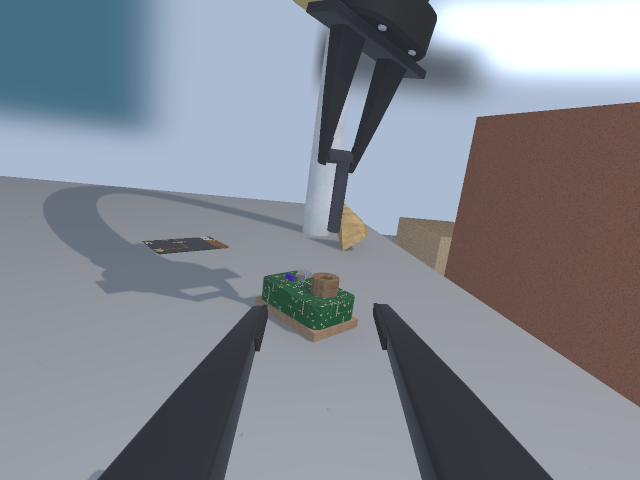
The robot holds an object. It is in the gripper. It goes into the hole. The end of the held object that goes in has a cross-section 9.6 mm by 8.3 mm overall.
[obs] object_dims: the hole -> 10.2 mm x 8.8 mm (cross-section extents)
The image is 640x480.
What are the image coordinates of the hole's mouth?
(326, 277)

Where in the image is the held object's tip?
(333, 231)

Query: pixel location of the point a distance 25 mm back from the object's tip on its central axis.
(338, 197)

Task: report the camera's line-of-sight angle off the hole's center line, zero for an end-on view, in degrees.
71.4

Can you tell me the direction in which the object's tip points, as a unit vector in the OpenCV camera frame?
[-0.14, 0.96, 0.23]

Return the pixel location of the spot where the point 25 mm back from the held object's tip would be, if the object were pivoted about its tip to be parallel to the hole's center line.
(337, 197)

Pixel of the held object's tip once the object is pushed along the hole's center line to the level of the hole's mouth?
(327, 278)

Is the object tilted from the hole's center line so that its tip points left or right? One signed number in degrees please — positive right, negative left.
-0.9

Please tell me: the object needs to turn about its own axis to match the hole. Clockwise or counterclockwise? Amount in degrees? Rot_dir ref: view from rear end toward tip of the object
Hard to tell from this view: probably between 13.0° clockwise and 23.0° counterclockwise. I'd look again from closer, or from another side.

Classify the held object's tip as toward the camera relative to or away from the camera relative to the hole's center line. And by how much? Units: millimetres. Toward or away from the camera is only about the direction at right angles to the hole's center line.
Can't tell exactly from this view: somewhere between 9.0 mm toward and 2.0 mm away. A closer look or another angle would help.
